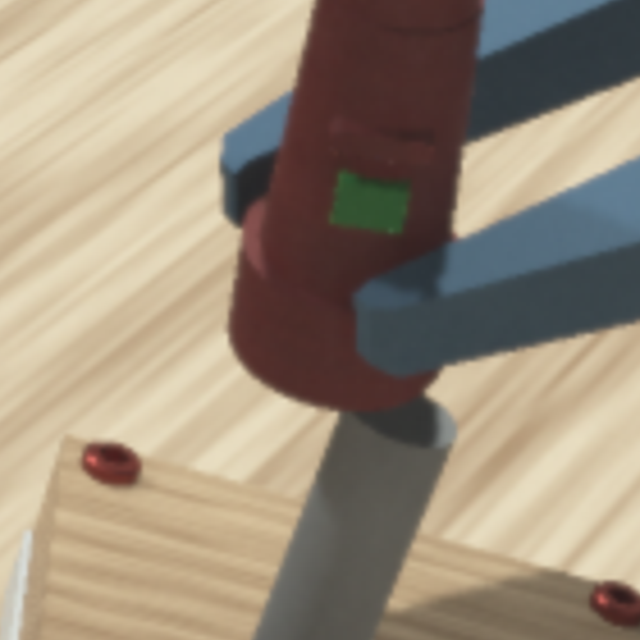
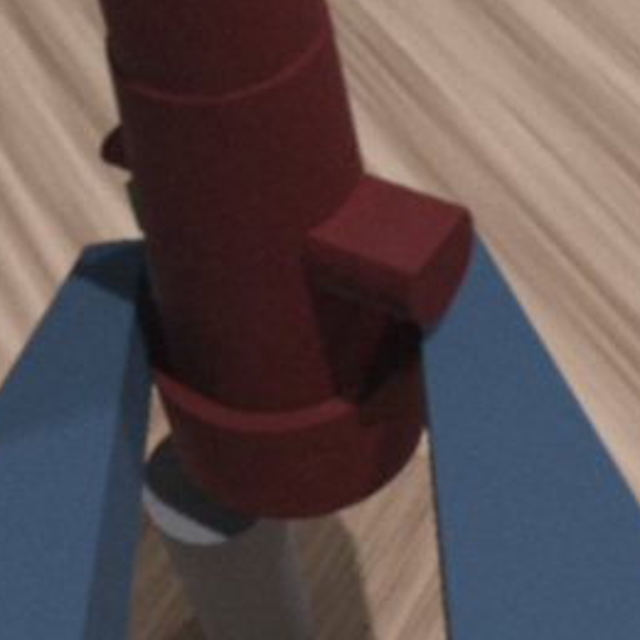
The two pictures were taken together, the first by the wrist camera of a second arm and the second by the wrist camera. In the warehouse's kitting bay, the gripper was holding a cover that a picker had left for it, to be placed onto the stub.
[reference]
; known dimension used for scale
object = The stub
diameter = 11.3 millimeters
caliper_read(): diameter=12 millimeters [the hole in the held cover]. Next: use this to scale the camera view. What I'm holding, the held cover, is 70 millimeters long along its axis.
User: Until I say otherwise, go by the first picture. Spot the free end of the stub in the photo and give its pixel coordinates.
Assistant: [402, 413]
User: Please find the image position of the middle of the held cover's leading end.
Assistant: [335, 342]
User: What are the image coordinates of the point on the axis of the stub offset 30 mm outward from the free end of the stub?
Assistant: [512, 137]
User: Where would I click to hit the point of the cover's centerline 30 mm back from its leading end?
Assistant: [385, 78]
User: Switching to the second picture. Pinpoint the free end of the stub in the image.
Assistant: [208, 479]
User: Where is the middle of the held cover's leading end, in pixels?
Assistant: [300, 417]
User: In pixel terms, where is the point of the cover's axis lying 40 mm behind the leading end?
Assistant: [215, 20]
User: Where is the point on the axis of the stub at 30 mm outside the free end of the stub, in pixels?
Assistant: [145, 302]
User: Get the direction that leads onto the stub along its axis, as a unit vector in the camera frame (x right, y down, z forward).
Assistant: [0.04, 0.47, 0.88]
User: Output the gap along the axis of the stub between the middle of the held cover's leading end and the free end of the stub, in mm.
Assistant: 3.0 mm
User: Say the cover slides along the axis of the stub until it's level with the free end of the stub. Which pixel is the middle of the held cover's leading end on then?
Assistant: [303, 432]
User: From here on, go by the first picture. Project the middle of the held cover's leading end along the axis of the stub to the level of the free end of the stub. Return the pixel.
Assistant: [326, 368]
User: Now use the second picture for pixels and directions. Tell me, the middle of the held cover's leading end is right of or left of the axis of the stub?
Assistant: right
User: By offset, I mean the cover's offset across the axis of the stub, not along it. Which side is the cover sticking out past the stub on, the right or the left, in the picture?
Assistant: right
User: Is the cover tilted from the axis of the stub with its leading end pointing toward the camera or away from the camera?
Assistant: toward
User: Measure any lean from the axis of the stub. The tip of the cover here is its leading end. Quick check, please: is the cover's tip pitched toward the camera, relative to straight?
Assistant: Yes
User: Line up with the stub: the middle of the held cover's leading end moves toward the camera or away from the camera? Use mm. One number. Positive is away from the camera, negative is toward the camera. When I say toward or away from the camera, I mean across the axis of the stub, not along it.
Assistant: -1.9
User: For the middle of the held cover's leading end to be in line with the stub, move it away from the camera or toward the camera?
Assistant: toward
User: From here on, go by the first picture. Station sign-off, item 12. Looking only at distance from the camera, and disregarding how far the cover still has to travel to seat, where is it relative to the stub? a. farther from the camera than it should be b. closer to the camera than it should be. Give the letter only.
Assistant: a
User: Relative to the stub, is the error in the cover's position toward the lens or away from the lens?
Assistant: Away from the lens
